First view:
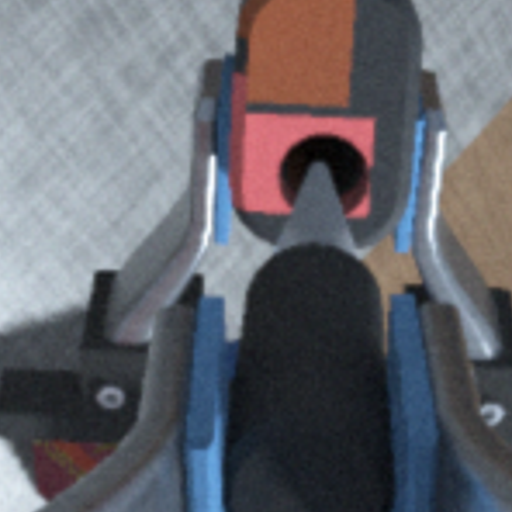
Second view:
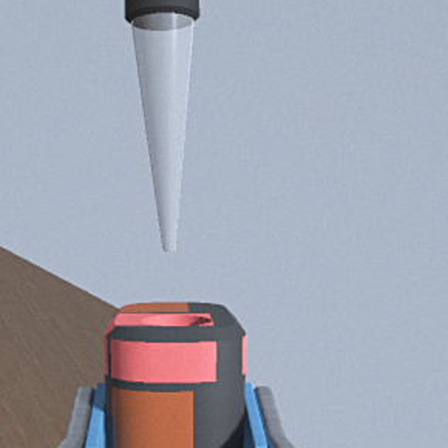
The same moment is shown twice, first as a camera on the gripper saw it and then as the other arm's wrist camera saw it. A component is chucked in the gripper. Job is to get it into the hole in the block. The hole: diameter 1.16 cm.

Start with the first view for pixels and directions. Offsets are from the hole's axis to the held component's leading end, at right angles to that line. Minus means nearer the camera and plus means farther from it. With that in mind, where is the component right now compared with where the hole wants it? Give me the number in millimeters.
-4.6 mm
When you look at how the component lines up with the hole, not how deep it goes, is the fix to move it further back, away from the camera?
Yes
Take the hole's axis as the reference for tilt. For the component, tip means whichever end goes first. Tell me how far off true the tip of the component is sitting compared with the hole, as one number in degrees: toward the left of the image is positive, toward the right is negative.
-2°
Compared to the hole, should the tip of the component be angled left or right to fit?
Left.
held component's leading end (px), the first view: [318, 171]
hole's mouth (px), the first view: [323, 177]
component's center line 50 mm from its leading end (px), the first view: [312, 351]
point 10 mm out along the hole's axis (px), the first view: [325, 204]
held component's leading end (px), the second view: [169, 251]
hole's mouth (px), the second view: [176, 320]
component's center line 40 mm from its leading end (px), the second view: [162, 19]
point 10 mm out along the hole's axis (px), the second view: [176, 259]
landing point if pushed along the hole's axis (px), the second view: [169, 316]
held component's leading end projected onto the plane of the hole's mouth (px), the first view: [316, 142]
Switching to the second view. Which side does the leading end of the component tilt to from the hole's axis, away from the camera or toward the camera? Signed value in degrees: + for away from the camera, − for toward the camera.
0
